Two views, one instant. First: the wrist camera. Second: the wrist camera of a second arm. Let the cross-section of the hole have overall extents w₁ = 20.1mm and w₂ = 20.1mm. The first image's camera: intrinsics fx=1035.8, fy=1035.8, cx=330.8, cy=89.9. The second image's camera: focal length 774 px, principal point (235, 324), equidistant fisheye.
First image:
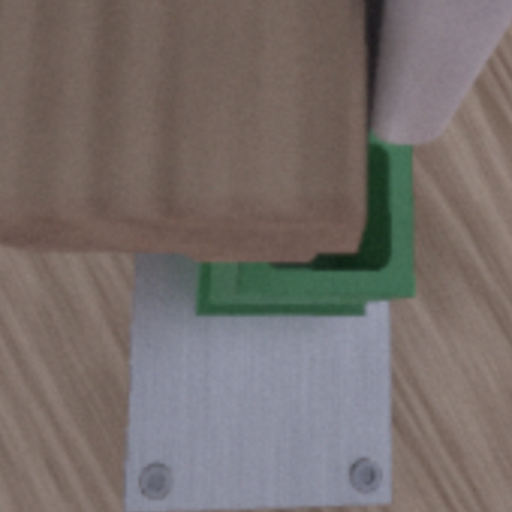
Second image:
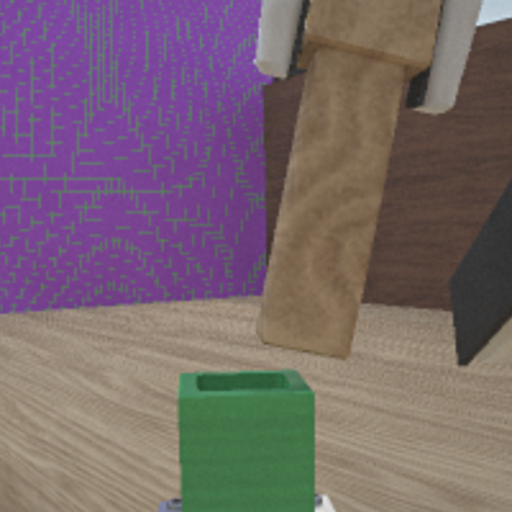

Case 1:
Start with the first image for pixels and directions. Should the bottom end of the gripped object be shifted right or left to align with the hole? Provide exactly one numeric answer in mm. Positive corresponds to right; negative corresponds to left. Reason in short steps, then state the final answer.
Tip at (253, 196), hole at (328, 204)
Gap along the axis ≈ 7.3 mm
Pushed straight in, it lands at (246, 202)
Its miss has a component of 82.0 px left
Scale that way ≈ 6.39 px/mm
Offset = 82.0 / 6.39 = 12.8 mm
Answer: 12.8
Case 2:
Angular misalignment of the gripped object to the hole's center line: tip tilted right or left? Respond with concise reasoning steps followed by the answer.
Tip at (253, 196)
50 mm back along its center line: (216, 127)
If it were straight, that would be at (325, 130)
The difference has a component of 107.5 px left
At about 9.91 px/mm, that's 107.5 / 9.91 = 10.8 mm
Its tail end leans asin(10.8 / 50) = 12° that way, so its tip points right
Answer: Right
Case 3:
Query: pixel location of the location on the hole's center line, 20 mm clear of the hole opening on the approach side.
(359, 187)
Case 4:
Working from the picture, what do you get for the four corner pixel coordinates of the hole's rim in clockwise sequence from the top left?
(265, 138), (389, 143), (391, 271), (263, 269)
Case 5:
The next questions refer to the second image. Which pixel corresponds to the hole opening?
(242, 381)
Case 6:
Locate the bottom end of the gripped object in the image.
(299, 346)
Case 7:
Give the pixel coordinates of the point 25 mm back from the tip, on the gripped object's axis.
(322, 234)
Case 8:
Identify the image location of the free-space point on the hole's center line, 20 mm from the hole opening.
(240, 289)
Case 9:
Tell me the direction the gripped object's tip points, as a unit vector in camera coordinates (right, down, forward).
[-0.20, 0.98, 0.09]
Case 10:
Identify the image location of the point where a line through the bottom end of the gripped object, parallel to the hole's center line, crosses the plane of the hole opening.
(300, 379)
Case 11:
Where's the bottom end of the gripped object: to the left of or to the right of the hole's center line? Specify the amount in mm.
12.8 mm right
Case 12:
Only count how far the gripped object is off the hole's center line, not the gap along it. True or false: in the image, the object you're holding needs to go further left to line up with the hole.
True
